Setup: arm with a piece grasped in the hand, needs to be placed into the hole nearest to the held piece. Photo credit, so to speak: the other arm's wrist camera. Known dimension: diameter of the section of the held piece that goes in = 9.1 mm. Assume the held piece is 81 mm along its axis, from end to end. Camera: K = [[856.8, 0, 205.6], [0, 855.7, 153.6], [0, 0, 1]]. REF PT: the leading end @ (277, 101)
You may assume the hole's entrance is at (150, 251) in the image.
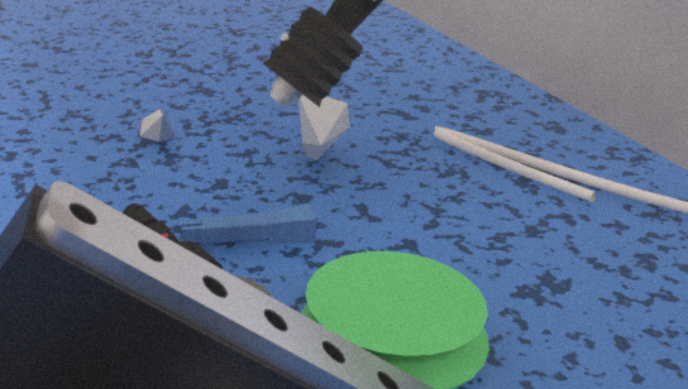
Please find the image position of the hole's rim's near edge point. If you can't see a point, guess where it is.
(146, 256)
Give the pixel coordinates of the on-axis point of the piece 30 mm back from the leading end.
(340, 21)
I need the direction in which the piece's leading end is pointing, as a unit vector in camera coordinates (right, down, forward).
[-0.61, 0.79, 0.12]
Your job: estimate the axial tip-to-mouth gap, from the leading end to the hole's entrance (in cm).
6.40 cm
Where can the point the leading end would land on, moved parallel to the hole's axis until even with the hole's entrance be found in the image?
(158, 254)
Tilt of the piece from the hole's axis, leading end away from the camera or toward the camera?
Toward
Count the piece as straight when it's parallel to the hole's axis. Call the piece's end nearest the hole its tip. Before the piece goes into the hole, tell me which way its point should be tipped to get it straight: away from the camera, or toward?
Away
